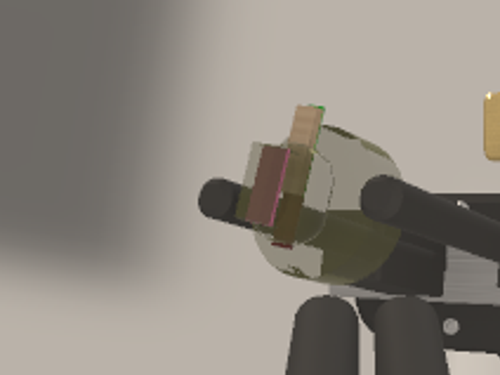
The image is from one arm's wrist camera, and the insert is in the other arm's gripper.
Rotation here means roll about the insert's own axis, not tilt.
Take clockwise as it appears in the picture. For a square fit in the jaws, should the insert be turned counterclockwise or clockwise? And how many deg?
Counterclockwise, 8°

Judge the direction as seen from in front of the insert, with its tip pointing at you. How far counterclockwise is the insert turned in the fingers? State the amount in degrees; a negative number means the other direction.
-8
